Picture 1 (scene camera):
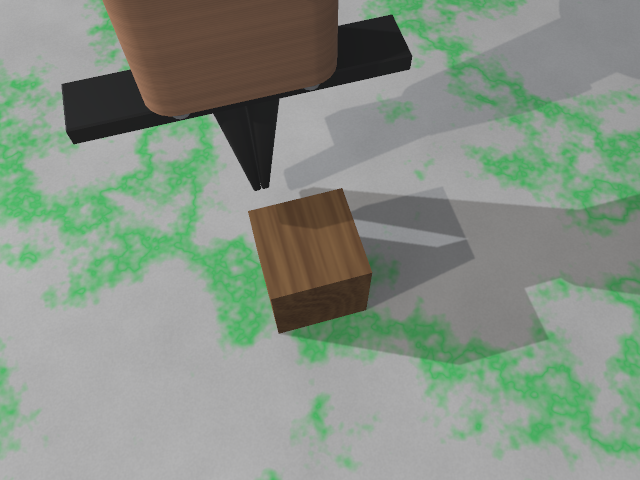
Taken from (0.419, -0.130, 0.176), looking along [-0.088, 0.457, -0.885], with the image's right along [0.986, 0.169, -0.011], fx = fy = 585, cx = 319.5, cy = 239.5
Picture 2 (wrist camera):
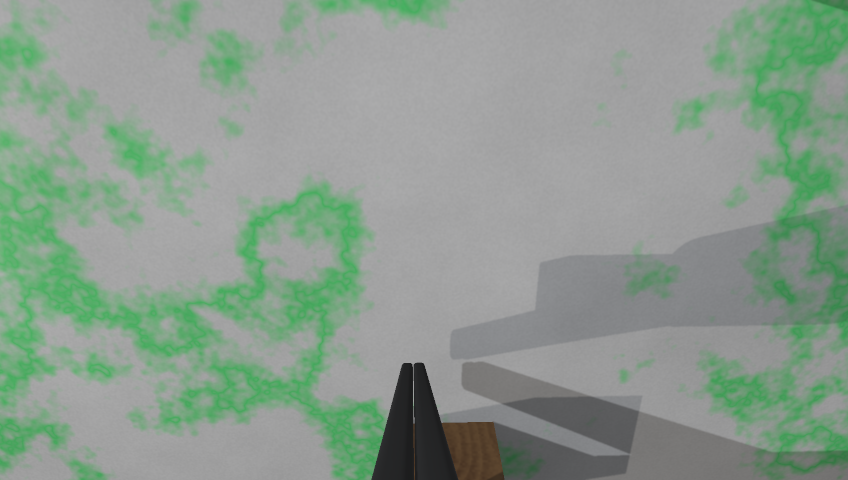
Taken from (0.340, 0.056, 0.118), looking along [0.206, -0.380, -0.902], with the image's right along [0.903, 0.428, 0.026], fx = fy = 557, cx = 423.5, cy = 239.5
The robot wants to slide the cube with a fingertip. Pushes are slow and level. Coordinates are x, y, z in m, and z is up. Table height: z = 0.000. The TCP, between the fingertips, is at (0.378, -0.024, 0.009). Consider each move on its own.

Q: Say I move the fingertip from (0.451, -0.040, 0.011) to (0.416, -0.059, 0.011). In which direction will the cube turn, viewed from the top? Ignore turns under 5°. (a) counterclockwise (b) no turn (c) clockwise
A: c

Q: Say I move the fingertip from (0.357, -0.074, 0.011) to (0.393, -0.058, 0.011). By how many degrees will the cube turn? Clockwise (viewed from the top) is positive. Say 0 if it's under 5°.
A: 0

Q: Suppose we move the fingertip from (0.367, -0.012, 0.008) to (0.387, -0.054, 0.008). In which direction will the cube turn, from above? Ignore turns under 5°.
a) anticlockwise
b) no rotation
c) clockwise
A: a

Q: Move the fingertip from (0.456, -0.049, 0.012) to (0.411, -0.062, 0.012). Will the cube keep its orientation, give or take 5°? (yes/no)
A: no

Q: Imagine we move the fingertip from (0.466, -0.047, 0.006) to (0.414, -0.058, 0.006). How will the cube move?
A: It slides, and turns clockwise by about 10° (seen from above).

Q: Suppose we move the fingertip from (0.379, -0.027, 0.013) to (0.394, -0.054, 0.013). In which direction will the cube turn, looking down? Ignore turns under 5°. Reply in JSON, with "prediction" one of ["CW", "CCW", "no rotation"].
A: {"prediction": "CCW"}

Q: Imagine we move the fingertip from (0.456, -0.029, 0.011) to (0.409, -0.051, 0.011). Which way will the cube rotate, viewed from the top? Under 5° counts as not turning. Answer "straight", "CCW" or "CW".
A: straight
